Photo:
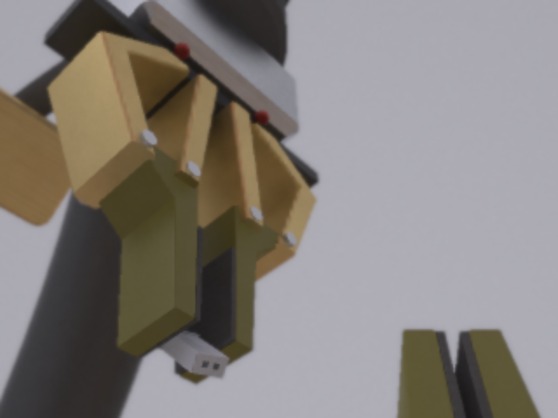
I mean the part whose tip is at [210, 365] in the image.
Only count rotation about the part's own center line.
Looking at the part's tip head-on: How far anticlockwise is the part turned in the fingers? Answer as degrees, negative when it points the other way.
13.5
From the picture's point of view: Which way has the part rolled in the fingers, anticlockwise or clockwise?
Anticlockwise
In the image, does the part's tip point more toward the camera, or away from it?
Toward
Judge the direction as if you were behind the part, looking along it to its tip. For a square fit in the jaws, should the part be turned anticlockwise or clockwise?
Anticlockwise
